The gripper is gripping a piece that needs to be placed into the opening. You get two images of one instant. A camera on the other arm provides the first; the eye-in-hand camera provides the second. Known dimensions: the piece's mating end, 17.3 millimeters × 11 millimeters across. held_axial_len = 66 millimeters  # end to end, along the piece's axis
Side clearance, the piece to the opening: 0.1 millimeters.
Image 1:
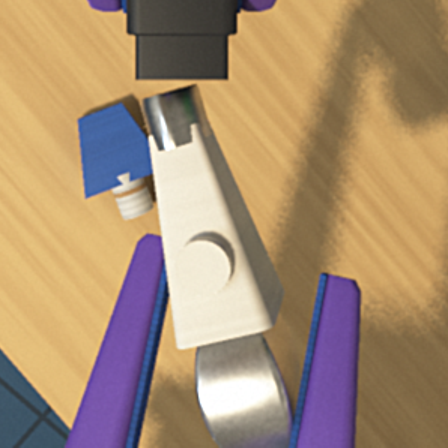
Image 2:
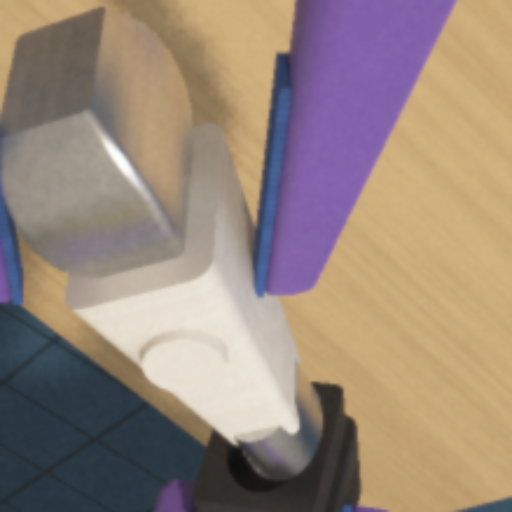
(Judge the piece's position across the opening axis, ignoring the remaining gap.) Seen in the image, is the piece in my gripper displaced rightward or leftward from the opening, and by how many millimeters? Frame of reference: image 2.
Rightward, 2 mm
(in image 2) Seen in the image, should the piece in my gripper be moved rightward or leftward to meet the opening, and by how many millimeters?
Leftward, 2 mm
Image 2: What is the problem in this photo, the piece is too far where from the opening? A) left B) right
B
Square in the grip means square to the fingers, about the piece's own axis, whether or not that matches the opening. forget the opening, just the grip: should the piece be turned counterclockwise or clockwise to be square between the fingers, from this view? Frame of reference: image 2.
counterclockwise
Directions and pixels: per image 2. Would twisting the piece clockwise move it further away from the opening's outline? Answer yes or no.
No
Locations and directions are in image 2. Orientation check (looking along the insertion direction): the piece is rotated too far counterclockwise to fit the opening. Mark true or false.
True
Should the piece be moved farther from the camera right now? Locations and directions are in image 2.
Yes
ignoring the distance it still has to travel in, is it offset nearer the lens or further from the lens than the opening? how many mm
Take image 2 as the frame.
nearer the lens, 1 mm
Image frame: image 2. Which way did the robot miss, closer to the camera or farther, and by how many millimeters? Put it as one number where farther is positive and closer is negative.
-1 mm
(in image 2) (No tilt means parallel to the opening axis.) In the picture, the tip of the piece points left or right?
right
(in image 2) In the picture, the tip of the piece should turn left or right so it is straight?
left
